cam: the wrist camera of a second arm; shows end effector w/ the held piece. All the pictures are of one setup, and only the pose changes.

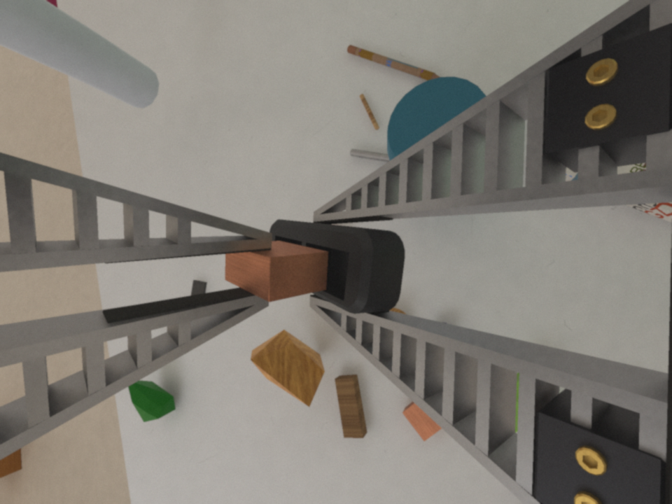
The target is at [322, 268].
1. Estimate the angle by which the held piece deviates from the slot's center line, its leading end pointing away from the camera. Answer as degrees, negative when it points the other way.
11.3
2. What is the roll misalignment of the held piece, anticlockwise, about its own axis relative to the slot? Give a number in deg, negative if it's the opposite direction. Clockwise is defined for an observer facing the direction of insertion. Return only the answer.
-1.4
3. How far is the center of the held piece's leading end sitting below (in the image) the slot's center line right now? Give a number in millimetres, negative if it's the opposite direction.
-1.7
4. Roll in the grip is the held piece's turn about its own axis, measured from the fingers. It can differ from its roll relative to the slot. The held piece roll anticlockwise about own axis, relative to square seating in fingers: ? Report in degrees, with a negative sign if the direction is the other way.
1.9
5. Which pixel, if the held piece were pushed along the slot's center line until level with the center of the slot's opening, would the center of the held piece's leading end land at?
[325, 263]

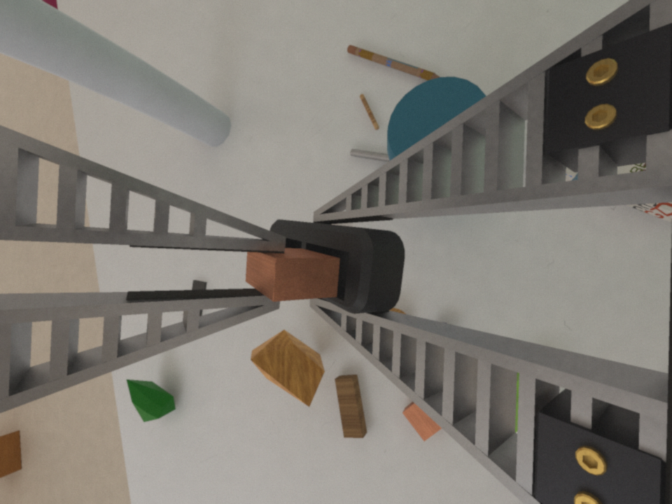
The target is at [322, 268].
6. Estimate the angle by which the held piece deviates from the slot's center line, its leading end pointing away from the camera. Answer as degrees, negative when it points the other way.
-0.2
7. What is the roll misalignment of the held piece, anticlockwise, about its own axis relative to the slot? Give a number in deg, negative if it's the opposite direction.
0.6
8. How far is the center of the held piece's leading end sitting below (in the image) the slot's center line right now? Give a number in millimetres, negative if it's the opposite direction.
0.7
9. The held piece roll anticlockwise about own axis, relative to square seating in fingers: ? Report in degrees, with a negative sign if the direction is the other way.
0.0
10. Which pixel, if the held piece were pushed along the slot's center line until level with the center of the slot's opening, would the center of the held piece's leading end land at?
[328, 270]

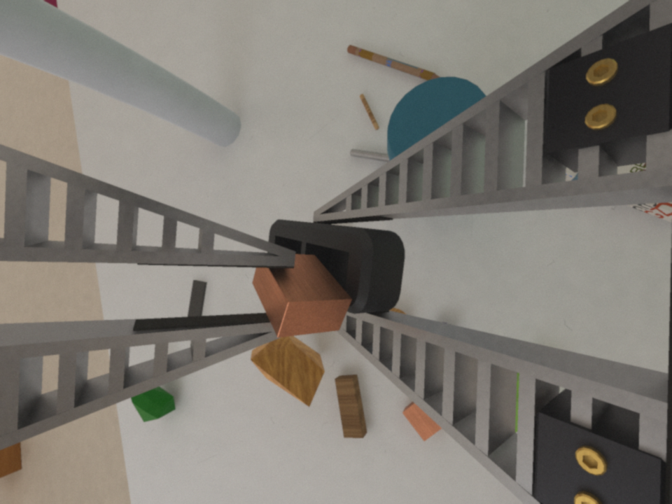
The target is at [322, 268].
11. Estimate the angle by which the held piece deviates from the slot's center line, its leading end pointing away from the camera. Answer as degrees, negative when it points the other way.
1.3
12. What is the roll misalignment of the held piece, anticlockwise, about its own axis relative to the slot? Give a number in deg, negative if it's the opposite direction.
-21.7
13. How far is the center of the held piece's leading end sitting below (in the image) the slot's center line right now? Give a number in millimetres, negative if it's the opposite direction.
7.6
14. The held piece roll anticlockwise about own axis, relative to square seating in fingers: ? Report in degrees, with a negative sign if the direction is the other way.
-21.7
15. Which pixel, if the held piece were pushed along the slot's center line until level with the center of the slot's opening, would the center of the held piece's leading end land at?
[332, 289]

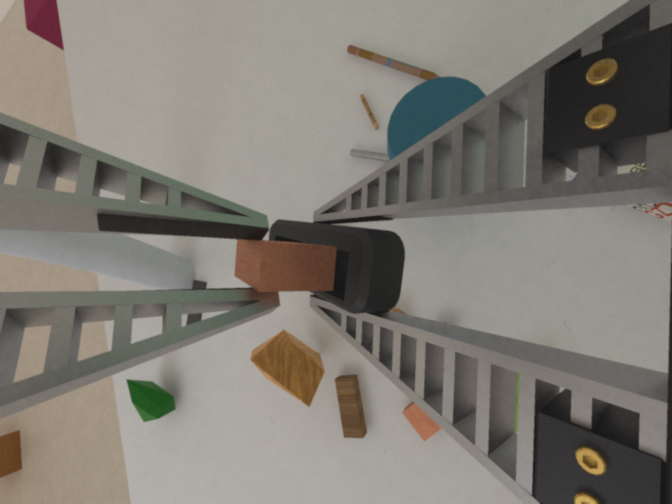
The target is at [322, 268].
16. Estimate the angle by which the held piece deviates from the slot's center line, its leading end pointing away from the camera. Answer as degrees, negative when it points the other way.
-2.1
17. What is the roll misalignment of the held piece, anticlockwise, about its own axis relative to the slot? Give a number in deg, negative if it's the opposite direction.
3.4
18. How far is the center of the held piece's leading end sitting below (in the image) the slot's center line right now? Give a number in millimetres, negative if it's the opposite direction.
-1.5
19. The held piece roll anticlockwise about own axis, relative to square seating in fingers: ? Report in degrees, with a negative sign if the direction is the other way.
-30.3
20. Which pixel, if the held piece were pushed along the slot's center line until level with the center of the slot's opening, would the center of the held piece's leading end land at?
[341, 264]

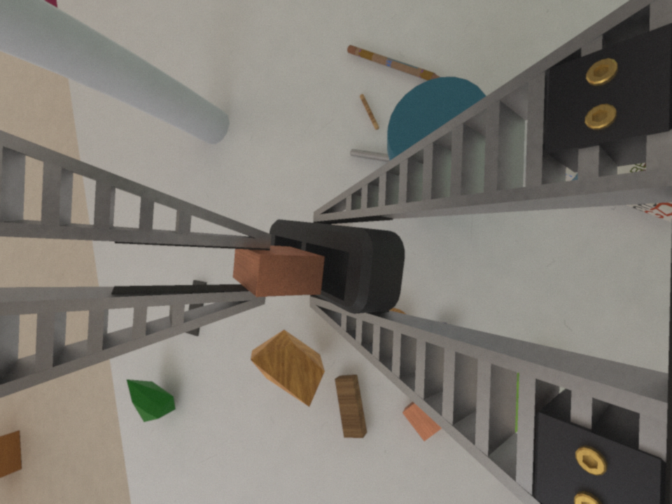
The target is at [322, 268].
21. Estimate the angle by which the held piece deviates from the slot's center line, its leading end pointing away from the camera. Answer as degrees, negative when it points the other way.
0.0
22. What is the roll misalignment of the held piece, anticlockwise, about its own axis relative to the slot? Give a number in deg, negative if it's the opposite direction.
0.0
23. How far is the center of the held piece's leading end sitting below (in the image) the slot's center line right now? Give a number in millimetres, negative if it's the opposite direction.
0.0
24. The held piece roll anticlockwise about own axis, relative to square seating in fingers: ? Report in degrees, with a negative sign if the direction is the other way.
0.0
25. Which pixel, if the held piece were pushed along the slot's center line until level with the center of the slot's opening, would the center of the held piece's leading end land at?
[322, 268]

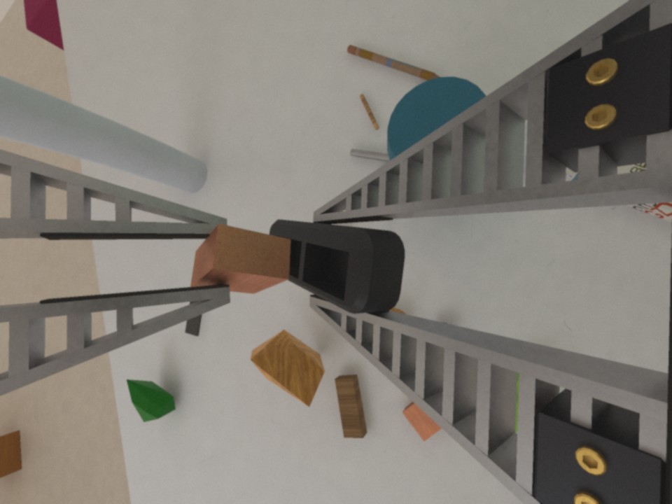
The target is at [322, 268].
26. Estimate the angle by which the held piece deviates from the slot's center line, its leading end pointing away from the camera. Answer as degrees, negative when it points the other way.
1.6
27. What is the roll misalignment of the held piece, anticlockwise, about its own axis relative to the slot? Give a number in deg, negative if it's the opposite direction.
23.2
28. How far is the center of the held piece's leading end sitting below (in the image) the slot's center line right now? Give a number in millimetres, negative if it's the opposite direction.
0.4
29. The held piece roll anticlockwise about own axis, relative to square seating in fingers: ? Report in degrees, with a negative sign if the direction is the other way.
11.2
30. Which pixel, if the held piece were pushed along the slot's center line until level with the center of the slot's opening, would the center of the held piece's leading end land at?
[325, 269]
